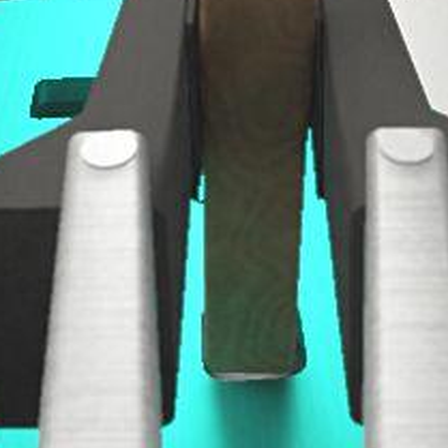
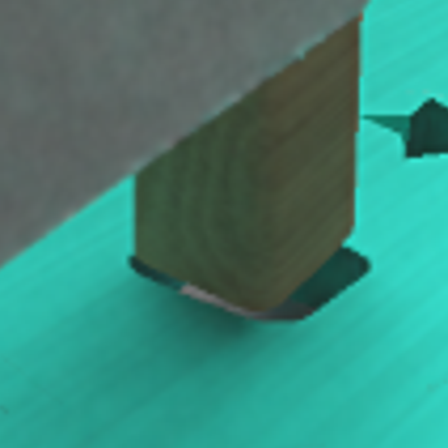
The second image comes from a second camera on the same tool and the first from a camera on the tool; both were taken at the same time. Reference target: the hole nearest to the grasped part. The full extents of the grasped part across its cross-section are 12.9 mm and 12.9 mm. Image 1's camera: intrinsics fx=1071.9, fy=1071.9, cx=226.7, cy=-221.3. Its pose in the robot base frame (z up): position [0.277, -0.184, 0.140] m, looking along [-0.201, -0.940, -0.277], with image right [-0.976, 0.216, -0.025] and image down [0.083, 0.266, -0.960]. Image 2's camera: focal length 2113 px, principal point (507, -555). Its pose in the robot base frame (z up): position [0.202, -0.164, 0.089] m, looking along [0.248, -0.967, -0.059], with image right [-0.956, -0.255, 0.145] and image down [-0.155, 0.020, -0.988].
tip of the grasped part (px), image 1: (249, 329)
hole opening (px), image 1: (252, 337)
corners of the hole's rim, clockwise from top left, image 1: (201, 302), (297, 297), (308, 374), (204, 381)
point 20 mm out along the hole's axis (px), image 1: (250, 221)
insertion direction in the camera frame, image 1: [0.02, 0.96, 0.28]
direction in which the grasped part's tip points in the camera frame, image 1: [0.00, 0.86, 0.51]
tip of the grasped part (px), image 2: (245, 236)
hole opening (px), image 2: (252, 260)
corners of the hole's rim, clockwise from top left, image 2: (112, 264), (220, 199), (384, 257), (287, 330)
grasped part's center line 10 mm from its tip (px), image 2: (247, 118)
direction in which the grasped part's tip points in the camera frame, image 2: [-0.05, 0.96, 0.29]
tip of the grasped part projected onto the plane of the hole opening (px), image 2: (241, 261)
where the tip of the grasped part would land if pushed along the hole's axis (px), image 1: (249, 340)
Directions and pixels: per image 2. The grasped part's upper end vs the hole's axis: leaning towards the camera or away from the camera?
towards
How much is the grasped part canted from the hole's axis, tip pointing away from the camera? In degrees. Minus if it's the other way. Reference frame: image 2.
13
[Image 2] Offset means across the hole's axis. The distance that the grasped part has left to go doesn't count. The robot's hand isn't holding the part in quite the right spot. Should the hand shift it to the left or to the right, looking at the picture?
It should shift it to the right.
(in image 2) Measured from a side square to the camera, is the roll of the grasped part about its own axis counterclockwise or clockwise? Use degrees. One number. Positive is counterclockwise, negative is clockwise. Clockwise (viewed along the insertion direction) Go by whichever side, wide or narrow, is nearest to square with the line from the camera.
-36
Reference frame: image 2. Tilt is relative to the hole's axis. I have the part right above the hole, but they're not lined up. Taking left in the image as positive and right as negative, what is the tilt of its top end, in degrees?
6°
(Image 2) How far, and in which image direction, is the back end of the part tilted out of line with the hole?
6° to the left
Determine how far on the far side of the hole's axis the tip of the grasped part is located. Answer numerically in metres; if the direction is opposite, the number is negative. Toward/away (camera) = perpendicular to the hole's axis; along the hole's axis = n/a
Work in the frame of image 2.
-0.0002
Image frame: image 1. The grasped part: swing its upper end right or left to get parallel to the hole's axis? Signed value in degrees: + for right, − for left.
-2
